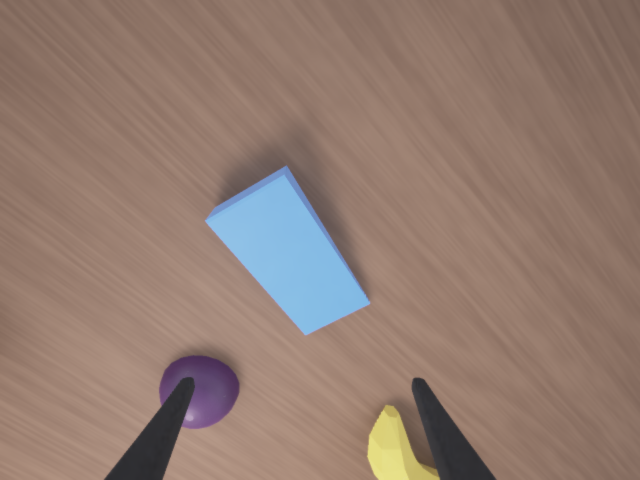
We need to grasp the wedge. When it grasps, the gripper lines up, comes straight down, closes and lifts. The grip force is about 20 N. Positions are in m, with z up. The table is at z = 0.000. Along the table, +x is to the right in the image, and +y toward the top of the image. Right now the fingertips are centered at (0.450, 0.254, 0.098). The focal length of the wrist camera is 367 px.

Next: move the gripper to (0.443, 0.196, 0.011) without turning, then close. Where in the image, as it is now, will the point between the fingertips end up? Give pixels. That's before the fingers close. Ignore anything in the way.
(297, 351)

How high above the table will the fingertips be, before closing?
0.011 m

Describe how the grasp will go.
The fingers miss it, and close on air.
